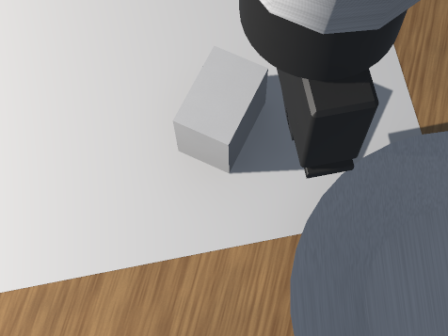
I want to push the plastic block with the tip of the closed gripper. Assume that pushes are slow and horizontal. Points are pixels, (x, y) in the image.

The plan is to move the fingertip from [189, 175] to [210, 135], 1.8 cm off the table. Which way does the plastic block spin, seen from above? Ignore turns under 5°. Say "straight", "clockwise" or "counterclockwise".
straight

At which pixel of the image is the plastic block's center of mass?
[221, 111]
